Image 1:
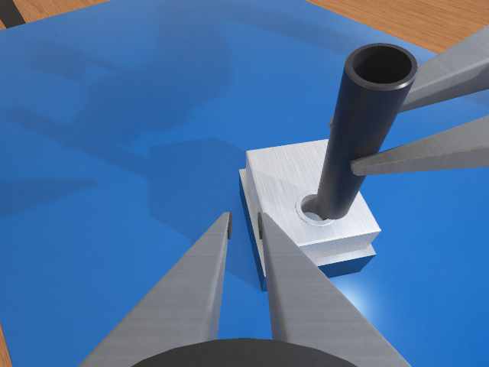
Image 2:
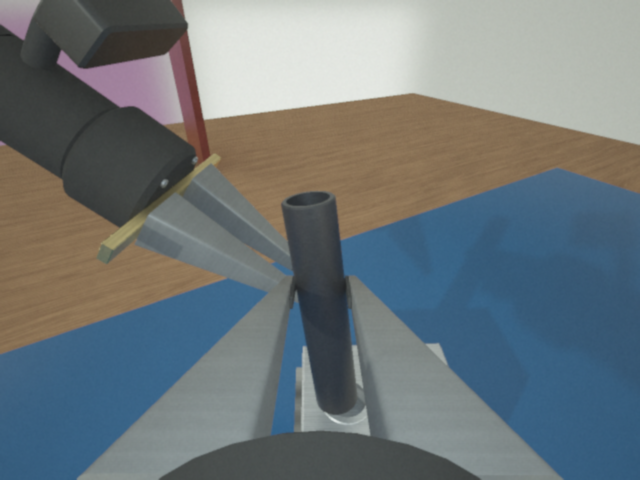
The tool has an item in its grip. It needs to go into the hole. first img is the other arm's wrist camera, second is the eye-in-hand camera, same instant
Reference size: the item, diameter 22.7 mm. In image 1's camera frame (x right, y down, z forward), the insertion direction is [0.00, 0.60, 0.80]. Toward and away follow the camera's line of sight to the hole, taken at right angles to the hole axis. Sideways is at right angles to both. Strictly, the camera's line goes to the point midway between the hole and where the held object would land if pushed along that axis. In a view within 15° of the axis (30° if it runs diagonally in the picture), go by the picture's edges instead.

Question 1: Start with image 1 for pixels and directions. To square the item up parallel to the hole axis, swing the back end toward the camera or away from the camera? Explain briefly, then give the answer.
If it were straight, the item would be seen about 37° from end-on
It's seen about 25° from end-on
Its back end leans 37 - 25 = 12° toward the camera, so its bottom points away from the camera
Answer: away

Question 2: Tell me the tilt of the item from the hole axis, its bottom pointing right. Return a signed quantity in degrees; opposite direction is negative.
3

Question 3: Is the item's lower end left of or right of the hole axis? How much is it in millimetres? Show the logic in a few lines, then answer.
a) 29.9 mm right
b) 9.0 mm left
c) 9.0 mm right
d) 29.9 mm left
Bottom at (332, 204), hole at (316, 207)
Gap along the axis ≈ 11.7 mm
Pushed straight in, it lands at (328, 213)
Its miss has a component of 12.9 px right
Scale that way ≈ 1.44 px/mm
Offset = 12.9 / 1.44 = 9.0 mm
Answer: c
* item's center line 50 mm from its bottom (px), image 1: (345, 165)
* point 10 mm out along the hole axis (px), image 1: (319, 199)
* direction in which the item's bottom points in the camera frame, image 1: [0.14, 0.47, 0.87]
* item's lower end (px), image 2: (336, 396)
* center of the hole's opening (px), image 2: (346, 397)
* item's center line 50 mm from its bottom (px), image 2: (326, 322)
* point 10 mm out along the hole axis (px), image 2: (347, 387)
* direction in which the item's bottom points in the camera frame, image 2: [0.12, 0.90, 0.41]
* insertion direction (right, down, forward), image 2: [0.00, 0.83, 0.55]
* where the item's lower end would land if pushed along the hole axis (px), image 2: (336, 408)
